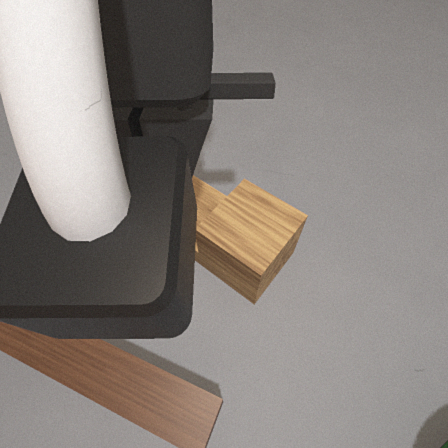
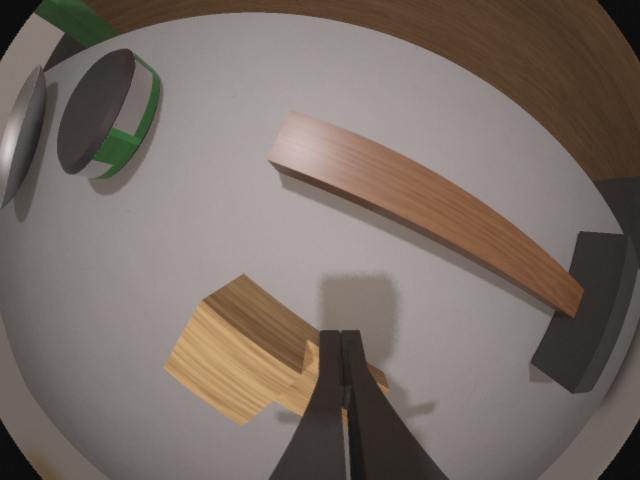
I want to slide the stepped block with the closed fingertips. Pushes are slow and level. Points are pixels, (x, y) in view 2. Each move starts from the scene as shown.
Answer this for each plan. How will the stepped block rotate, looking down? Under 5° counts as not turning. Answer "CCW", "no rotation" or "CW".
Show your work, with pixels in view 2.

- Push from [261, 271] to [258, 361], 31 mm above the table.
Center of mass: [270, 362]
Looking along the push, its line passes 1 mm right of the center of mass.
The fingertip meets that side 32° from head-on, so it slides along it, and the force ends up right of the center of mass.
That turns it counterclockwise.
Answer: CCW

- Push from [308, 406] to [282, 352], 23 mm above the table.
Center of mass: [270, 362]
Looking along the push, its line passes 10 mm right of the center of mass.
Pushing on the right turns it counterclockwise.
Answer: CCW
